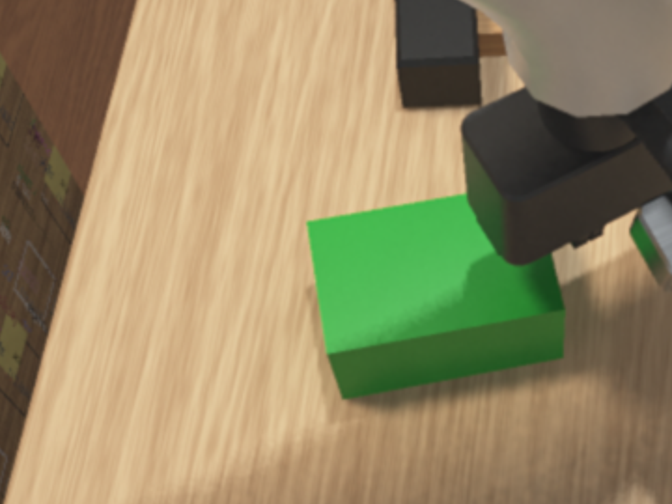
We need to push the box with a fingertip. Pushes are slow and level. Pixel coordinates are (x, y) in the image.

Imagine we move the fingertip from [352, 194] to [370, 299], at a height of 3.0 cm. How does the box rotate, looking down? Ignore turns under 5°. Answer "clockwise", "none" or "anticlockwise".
anticlockwise
